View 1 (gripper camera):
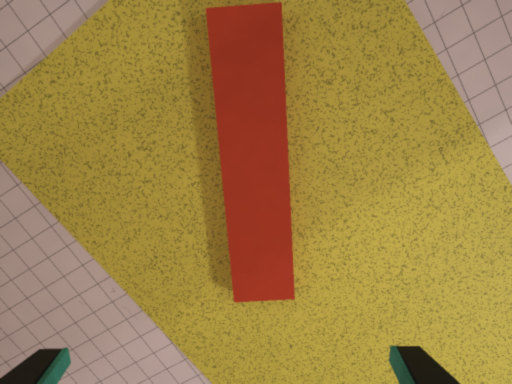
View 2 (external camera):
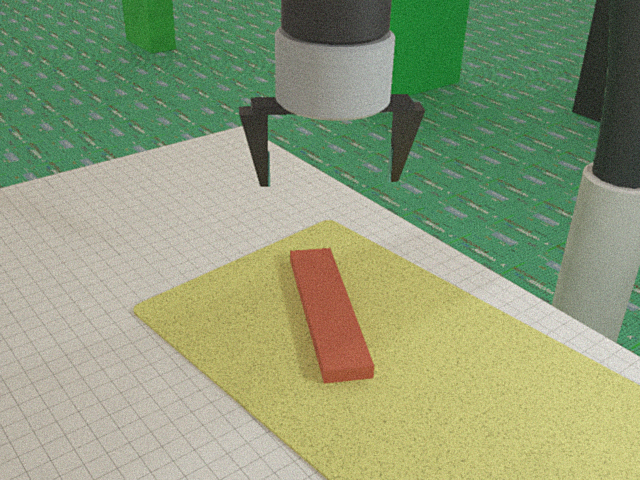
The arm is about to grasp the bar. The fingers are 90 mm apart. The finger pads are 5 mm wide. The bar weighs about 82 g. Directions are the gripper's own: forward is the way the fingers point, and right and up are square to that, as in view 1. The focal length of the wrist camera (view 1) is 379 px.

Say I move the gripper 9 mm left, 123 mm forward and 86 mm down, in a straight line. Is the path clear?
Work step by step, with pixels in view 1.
Path of the gripper's tip: [228, 353] to [235, 333]
Height above the table: 141 mm to 18 mm
Nothing is in the way.
Answer: Yes

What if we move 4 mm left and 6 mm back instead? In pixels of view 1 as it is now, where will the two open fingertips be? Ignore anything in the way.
[44, 369] and [379, 367]
